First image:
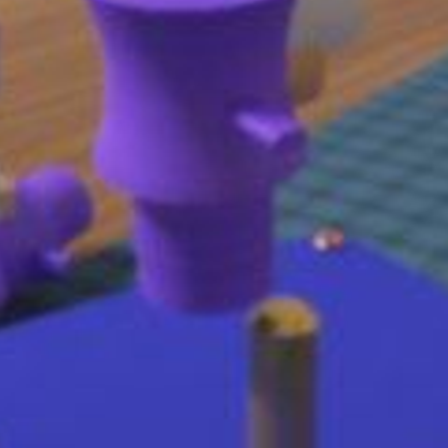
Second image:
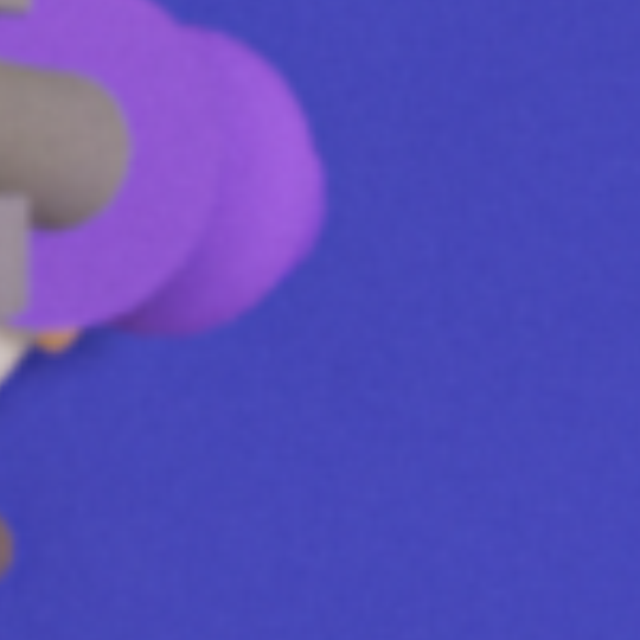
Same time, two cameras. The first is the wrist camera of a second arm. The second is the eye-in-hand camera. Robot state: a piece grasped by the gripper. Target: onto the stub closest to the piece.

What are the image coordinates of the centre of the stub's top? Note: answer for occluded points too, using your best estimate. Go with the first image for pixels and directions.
(284, 308)
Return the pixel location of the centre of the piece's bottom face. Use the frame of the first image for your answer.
(207, 279)
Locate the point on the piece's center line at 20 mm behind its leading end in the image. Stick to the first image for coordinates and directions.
(199, 122)
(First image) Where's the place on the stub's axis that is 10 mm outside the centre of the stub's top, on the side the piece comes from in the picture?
(285, 228)
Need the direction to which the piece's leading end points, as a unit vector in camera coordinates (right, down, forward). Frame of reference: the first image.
[0.03, 0.83, 0.56]
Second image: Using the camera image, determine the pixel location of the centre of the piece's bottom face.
(233, 198)
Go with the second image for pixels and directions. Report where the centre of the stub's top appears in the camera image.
(138, 200)
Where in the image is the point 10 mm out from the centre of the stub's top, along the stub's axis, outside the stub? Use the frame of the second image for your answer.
(94, 202)
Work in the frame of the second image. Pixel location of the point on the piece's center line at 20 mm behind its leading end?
(146, 175)
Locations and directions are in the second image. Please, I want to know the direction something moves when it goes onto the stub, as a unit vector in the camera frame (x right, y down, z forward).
[0.23, -0.01, 0.97]
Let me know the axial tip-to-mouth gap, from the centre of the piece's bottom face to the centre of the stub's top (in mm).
2.5
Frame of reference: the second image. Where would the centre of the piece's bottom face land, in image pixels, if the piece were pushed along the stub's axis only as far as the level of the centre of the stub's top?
(242, 198)
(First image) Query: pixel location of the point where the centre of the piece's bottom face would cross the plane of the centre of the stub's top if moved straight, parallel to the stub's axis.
(207, 298)
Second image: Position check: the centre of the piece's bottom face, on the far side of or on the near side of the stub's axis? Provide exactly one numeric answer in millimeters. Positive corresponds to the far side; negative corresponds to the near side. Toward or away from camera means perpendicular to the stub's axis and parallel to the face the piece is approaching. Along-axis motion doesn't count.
-9.2
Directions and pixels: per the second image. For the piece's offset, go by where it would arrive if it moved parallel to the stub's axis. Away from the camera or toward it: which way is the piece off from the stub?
toward
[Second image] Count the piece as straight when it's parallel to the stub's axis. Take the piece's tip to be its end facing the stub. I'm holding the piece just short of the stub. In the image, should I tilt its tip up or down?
Up
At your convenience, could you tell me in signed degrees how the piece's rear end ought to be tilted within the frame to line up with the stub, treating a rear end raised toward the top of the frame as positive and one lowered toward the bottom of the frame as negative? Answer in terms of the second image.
-6°
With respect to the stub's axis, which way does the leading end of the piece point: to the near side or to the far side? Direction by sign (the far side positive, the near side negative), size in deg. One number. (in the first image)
+6
